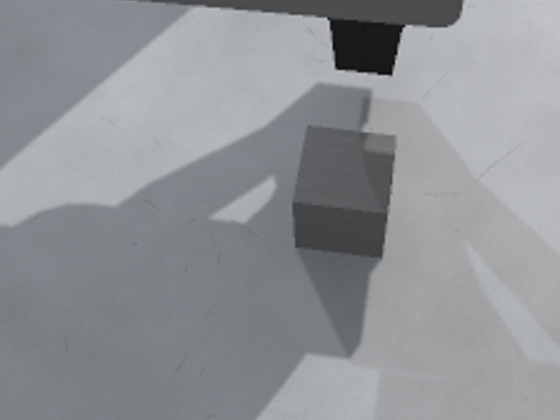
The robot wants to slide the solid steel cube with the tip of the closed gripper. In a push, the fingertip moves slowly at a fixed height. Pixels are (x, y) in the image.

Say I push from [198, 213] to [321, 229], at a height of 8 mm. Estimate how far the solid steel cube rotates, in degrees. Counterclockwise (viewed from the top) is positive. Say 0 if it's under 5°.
31
